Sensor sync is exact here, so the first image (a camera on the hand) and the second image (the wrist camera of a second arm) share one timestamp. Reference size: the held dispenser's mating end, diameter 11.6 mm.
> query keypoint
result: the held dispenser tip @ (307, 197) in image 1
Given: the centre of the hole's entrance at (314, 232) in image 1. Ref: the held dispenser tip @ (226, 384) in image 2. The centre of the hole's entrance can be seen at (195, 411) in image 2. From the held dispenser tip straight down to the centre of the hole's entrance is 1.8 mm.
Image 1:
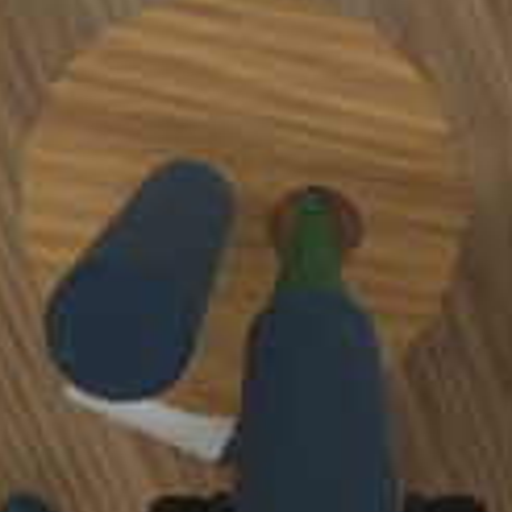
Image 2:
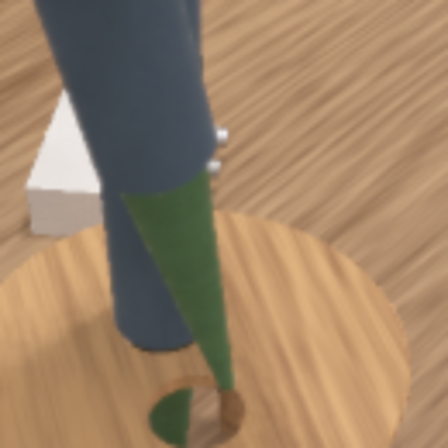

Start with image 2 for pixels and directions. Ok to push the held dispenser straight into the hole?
No. Swing the held dispenser's tail end 10 degrees to the right and 5 degrees further from the camera, pivoting on its leading end. Shift the held dispenser 4.5 mm to the left and 3.3 mm nearer to the camera. Then guide it straight in.
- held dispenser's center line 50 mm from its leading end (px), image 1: (312, 365)
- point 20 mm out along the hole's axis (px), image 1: (315, 263)
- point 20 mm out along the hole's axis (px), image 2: (191, 311)
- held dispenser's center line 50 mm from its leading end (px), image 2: (146, 123)
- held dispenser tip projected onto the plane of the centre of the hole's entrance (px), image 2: (226, 393)
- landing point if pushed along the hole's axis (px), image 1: (307, 195)
